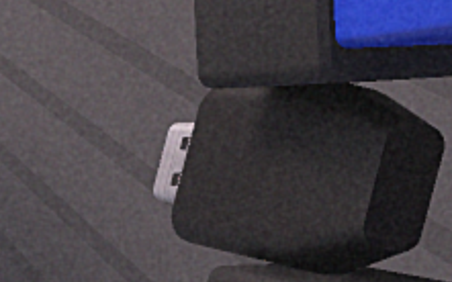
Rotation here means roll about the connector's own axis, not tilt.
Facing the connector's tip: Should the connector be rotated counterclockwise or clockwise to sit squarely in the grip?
clockwise
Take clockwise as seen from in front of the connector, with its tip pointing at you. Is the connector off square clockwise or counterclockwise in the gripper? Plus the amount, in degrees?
16° counterclockwise
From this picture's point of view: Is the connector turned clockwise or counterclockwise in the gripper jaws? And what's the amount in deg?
16° clockwise
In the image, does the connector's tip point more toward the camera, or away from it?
away
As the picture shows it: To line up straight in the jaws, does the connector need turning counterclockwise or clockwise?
counterclockwise
